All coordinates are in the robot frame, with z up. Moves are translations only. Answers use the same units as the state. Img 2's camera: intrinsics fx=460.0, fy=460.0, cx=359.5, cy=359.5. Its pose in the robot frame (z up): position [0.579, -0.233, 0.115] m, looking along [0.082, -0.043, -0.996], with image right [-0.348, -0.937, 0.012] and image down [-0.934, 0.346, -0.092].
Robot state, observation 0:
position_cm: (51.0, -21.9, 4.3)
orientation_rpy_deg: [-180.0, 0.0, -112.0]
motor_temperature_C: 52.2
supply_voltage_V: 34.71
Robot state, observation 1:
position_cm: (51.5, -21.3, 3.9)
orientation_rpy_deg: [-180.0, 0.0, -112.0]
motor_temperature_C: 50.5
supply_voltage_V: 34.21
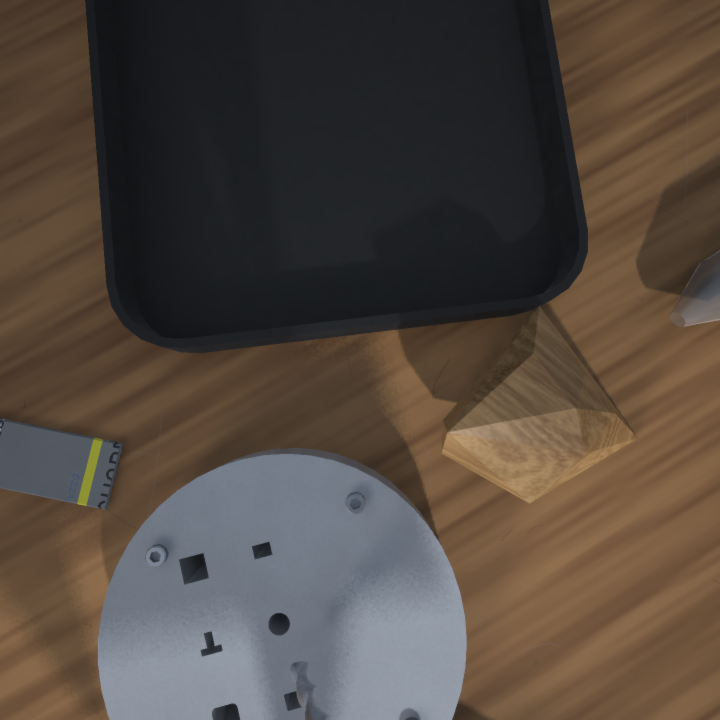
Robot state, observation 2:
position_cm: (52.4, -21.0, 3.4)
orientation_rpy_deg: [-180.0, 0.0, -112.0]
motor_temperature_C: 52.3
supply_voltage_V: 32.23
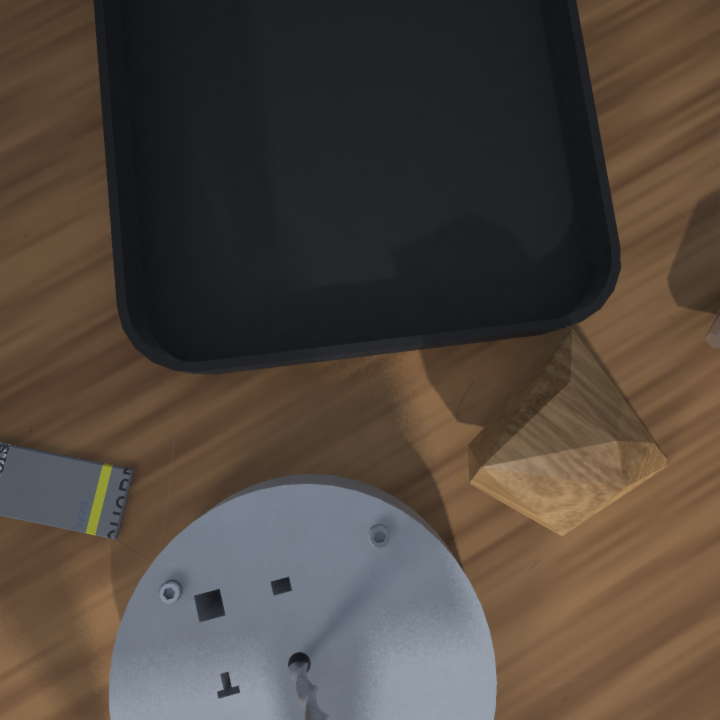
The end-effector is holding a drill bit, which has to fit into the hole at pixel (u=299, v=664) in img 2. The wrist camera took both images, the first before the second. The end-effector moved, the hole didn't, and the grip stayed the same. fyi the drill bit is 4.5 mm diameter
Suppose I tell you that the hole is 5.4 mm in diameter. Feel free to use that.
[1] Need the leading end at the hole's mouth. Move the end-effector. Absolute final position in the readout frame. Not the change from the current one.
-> (52.4, -21.0, 3.3)
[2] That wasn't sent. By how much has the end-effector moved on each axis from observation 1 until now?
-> (0.9, 0.3, -0.5)
